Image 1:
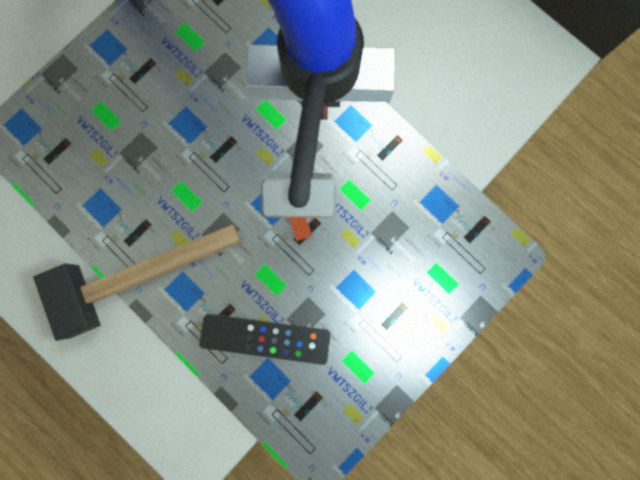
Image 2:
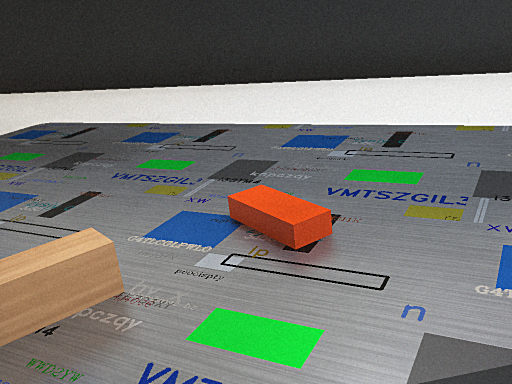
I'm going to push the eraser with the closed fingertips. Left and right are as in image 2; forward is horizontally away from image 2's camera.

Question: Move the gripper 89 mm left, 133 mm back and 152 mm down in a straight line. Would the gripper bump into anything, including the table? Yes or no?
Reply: No
